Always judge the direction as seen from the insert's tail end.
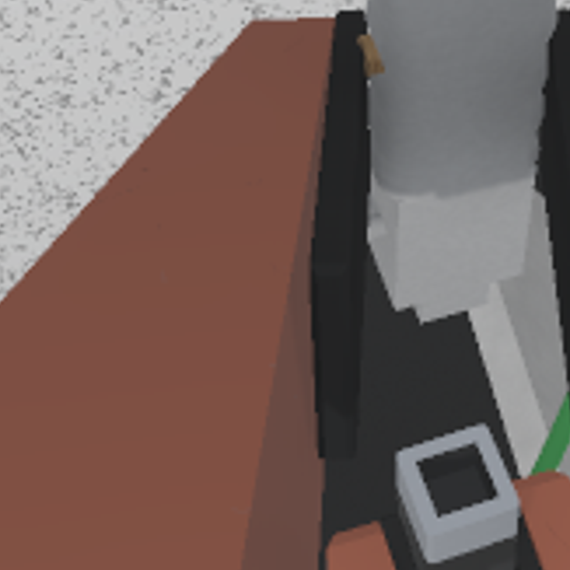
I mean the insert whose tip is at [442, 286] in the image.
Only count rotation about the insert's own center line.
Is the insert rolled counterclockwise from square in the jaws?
Yes
